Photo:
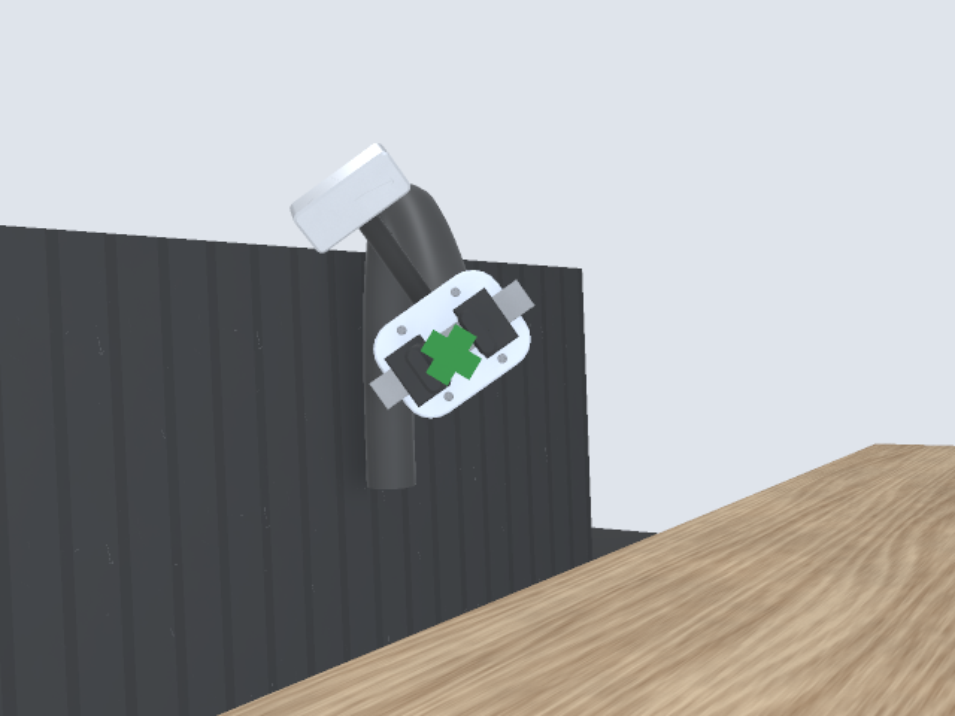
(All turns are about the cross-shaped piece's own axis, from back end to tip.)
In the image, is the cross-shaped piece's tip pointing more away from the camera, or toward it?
toward
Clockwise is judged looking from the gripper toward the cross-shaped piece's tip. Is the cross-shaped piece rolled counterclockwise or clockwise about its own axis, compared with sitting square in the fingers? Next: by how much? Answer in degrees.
clockwise, 24°
